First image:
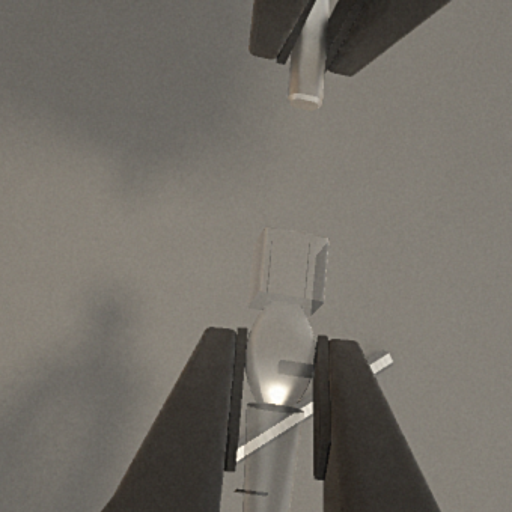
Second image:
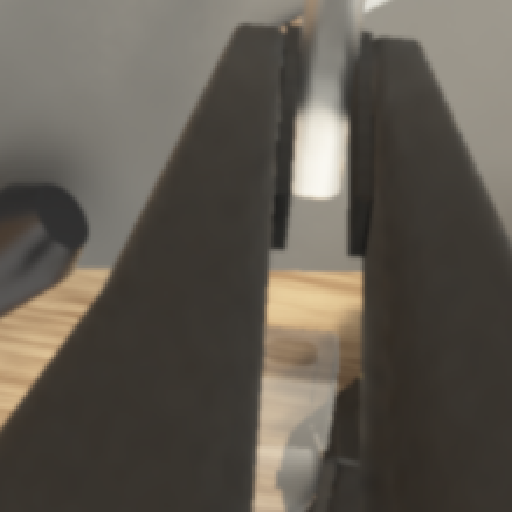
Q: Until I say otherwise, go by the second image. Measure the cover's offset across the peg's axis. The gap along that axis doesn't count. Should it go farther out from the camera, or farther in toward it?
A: Farther in toward the camera, 1.4 mm.
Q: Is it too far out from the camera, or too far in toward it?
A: Too far out from the camera, 1.4 mm.
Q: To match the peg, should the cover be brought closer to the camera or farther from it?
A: Closer
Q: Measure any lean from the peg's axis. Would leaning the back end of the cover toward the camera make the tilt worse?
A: No
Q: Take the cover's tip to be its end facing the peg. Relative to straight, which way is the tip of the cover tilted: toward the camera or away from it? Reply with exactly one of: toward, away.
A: toward
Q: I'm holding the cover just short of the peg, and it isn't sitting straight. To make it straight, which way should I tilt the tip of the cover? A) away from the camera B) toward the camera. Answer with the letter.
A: A
